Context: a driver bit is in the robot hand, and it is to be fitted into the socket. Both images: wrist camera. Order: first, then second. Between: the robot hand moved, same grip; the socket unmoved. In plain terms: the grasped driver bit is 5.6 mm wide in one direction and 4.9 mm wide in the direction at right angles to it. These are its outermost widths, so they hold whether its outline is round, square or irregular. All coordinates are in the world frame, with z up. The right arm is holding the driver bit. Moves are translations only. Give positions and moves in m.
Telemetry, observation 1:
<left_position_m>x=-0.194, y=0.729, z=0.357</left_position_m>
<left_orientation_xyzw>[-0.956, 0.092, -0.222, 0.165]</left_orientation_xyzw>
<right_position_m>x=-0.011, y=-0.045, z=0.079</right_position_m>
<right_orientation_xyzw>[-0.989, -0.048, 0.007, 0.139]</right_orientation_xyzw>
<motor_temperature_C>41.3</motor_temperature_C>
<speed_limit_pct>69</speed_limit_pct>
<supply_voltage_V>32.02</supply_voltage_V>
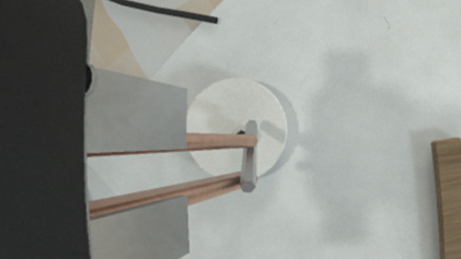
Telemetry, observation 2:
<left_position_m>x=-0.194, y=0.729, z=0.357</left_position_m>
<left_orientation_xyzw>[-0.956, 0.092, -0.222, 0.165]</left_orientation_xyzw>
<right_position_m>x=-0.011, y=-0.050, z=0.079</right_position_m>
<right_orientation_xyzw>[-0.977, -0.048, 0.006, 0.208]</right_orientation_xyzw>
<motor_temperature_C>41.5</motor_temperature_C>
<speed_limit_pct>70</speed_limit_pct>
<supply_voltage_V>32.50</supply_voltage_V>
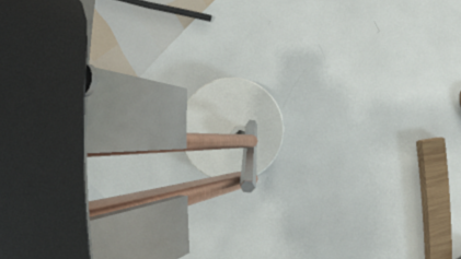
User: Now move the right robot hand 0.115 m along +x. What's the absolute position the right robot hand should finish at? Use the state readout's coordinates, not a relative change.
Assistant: x=0.104, y=-0.050, z=0.079
